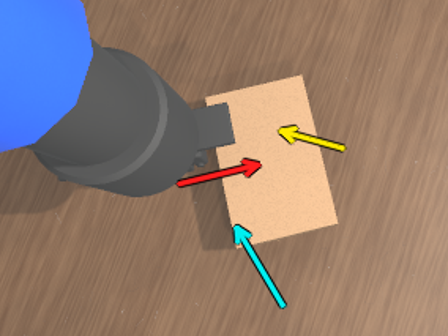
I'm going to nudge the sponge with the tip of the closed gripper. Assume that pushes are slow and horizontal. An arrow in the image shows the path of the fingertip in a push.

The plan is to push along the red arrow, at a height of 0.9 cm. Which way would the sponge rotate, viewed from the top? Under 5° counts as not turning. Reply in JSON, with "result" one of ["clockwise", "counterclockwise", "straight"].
{"result": "straight"}
